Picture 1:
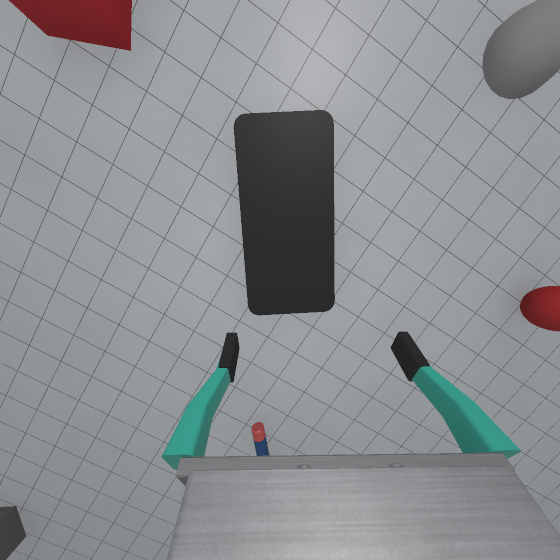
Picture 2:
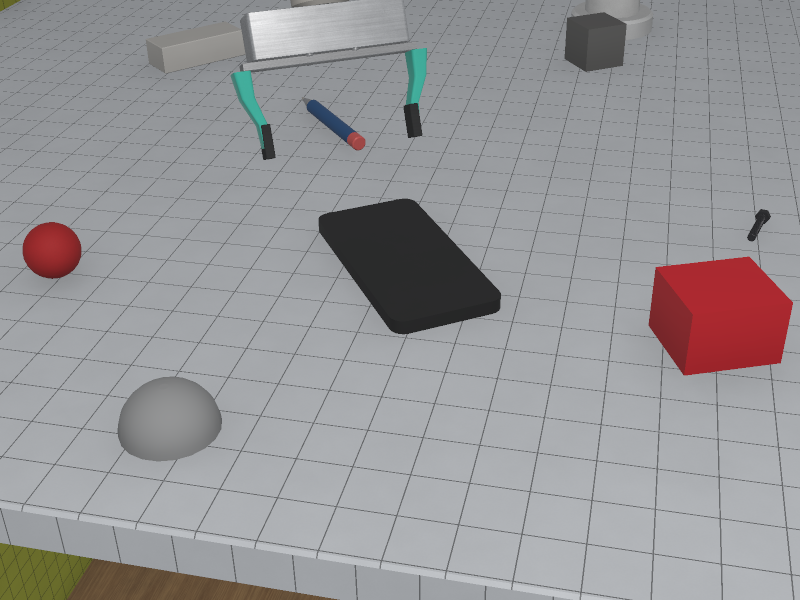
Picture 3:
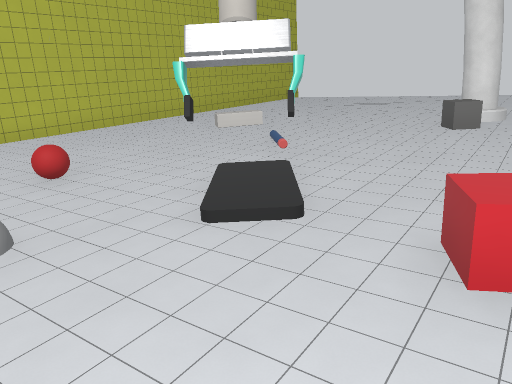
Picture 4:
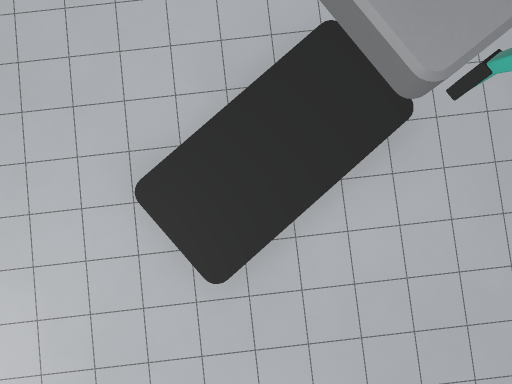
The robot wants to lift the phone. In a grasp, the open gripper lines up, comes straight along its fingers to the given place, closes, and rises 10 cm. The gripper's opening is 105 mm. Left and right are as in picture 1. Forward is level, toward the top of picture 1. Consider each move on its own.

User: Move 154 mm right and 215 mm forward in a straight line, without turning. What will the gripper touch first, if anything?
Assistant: Nothing

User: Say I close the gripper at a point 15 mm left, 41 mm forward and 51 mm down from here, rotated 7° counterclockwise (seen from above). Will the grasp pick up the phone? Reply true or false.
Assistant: true

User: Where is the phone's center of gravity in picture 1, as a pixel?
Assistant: (287, 221)

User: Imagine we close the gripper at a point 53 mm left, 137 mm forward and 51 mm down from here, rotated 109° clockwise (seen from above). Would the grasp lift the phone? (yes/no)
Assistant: no

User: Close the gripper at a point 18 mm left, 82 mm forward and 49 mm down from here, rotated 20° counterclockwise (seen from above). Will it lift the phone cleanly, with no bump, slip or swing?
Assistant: No
